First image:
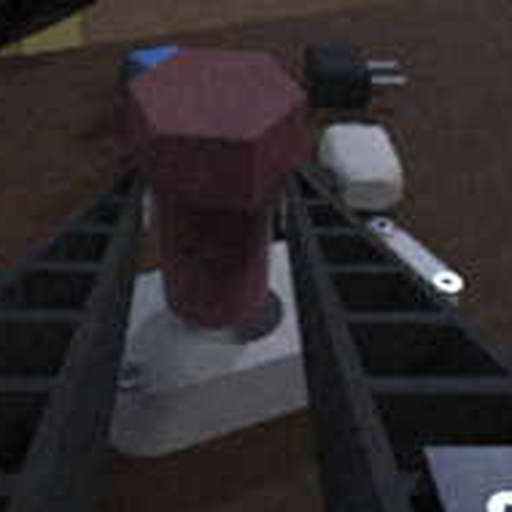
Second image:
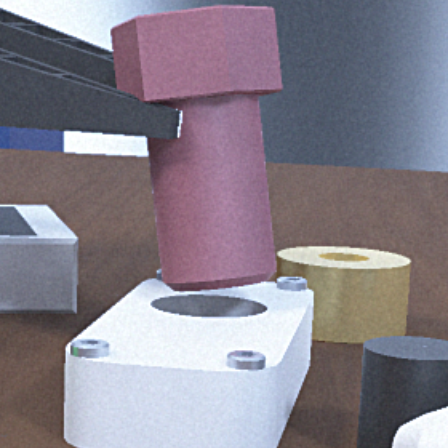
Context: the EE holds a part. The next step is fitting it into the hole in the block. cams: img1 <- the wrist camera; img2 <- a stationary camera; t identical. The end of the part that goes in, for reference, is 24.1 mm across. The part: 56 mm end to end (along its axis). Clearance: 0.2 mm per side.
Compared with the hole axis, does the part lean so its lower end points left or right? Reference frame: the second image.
right
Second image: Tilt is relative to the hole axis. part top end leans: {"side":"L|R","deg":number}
{"side":"L","deg":9}
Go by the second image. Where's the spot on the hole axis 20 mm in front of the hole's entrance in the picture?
(213, 210)
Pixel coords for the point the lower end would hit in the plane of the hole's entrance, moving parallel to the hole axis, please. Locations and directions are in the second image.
(219, 303)
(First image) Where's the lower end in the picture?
(215, 293)
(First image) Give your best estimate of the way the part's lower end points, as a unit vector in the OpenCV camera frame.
[-0.02, 0.83, 0.56]
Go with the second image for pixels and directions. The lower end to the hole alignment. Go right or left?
left
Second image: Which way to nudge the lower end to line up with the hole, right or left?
left
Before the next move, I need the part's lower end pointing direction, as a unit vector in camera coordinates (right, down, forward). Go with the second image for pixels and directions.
[0.11, 0.99, 0.12]
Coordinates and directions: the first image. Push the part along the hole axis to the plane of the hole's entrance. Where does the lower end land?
(215, 307)
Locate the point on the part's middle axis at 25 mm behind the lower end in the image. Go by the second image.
(207, 166)
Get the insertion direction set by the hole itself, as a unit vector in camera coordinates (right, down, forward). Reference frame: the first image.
[-0.02, 0.92, 0.40]
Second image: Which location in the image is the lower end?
(220, 285)
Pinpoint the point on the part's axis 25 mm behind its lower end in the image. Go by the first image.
(215, 210)
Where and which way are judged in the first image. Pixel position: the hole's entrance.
(231, 308)
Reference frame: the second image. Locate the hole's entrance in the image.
(209, 305)
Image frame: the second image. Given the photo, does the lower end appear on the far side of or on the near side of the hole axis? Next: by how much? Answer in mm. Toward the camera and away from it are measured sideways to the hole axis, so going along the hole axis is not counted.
far side, 2.8 mm
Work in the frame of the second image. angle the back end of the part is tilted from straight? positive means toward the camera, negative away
-6°
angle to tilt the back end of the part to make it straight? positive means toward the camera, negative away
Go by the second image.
+6°
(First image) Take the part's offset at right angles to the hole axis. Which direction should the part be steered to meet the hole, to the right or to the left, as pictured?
It should be steered to the right.
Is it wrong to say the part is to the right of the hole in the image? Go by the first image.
Yes
